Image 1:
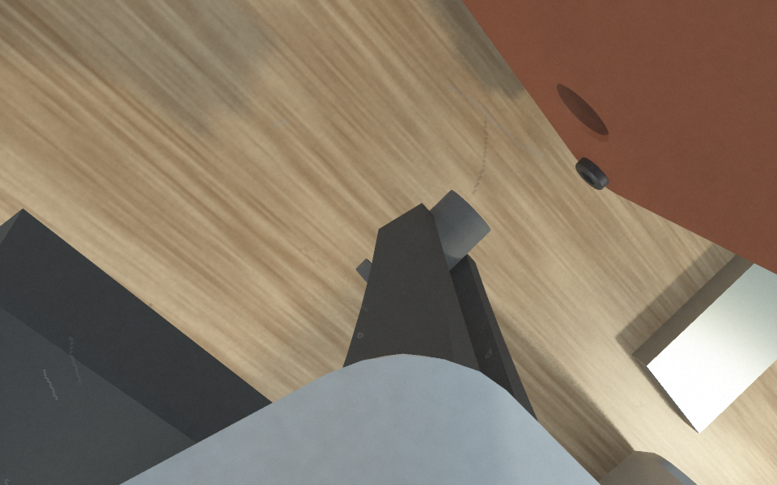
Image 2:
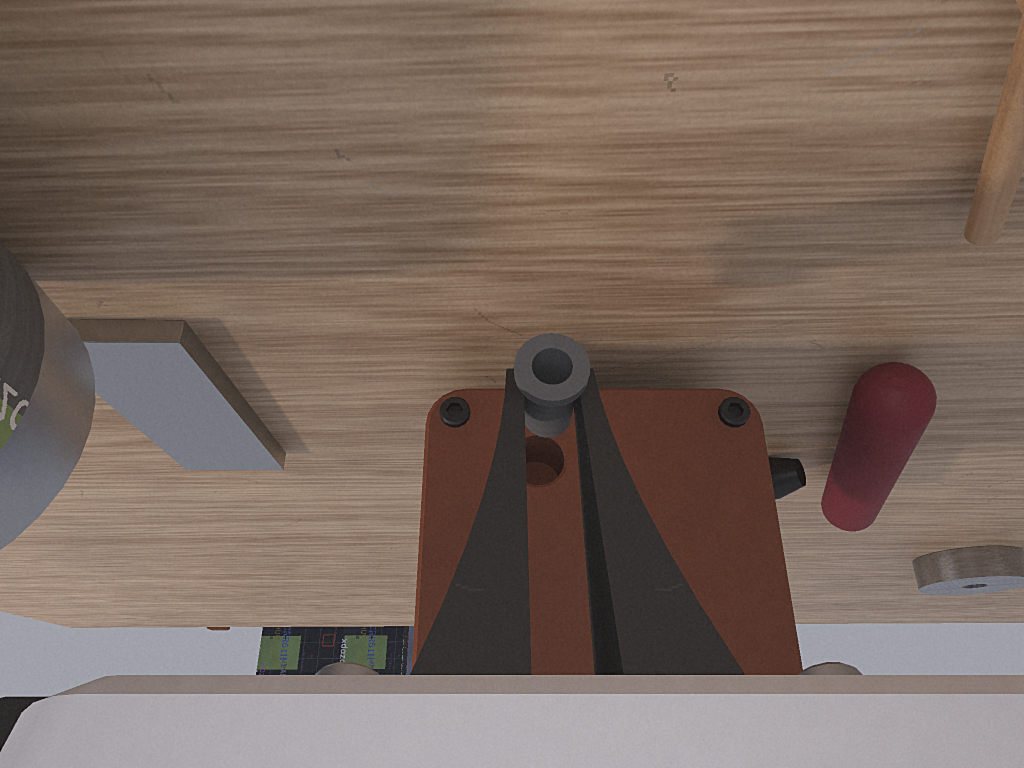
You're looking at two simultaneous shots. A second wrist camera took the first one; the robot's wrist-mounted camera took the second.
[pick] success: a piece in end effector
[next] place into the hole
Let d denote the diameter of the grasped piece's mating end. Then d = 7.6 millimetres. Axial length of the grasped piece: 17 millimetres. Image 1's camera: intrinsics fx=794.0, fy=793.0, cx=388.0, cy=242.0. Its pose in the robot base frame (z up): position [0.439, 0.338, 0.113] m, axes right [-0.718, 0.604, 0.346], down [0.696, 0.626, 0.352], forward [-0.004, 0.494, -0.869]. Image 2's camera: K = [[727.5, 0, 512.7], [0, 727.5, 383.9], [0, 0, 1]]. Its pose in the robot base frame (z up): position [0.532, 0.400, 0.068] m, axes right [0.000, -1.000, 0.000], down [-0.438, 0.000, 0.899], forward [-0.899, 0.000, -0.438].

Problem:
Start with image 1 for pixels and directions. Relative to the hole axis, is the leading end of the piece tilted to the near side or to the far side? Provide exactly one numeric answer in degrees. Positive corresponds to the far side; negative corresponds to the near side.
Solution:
0
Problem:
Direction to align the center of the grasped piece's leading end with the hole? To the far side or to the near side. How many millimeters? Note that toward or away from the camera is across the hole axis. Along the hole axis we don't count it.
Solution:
0.5 mm to the far side
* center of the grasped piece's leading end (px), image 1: [470, 210]
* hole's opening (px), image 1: [579, 112]
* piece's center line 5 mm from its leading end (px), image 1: [444, 236]
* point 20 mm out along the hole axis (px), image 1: [472, 215]
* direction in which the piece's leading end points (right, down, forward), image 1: [0.72, -0.70, 0.01]
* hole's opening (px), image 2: [537, 458]
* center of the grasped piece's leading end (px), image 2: [547, 414]
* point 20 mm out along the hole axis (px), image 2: [541, 413]
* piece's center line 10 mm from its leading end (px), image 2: [550, 387]
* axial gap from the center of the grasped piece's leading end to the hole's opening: 19.7 mm
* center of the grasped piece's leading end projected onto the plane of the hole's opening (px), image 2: [542, 458]
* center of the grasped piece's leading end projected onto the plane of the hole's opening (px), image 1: [576, 108]
